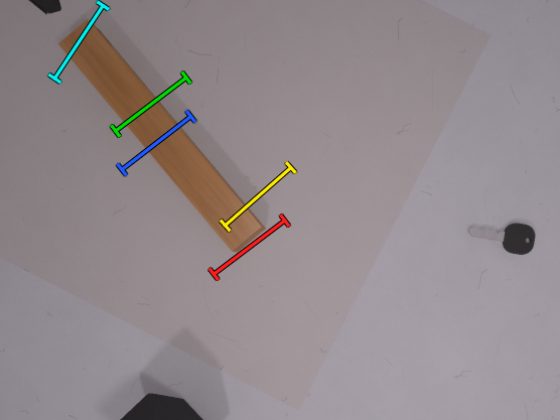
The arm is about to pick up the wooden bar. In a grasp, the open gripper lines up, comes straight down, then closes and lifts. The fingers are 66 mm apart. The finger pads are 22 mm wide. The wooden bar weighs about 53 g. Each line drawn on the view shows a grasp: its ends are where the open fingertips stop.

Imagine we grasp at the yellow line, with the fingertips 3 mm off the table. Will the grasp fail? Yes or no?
Yes
